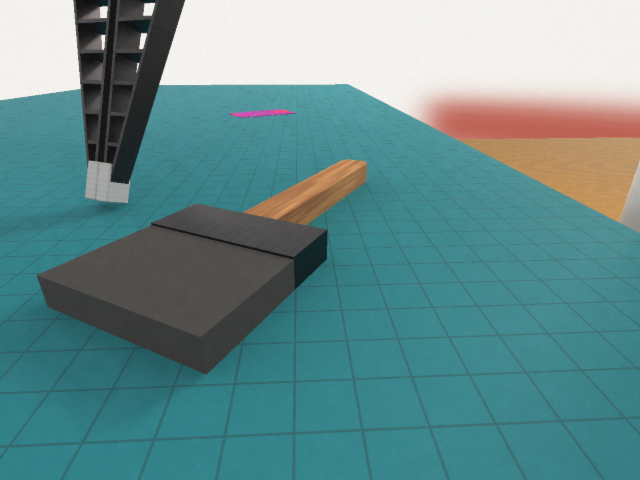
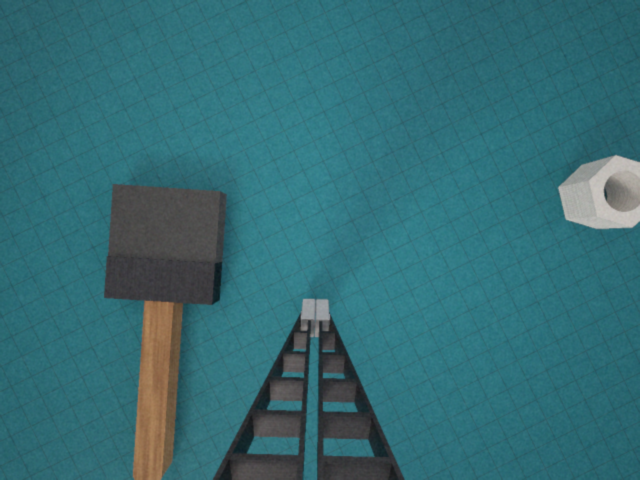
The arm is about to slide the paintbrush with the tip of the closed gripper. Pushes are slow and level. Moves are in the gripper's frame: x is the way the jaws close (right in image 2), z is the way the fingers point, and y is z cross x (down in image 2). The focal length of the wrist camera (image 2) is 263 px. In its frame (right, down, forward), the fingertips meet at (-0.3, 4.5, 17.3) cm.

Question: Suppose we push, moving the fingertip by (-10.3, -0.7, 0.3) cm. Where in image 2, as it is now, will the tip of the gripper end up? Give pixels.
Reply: (157, 291)

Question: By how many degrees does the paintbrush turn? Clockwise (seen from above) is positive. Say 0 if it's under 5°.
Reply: 0

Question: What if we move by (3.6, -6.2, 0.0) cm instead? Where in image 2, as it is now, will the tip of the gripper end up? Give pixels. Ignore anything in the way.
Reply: (380, 219)

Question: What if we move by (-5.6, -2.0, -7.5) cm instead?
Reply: (160, 382)

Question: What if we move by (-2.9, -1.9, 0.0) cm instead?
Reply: (270, 281)

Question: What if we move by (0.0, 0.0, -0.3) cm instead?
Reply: (315, 310)

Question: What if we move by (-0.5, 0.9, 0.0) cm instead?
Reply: (307, 318)
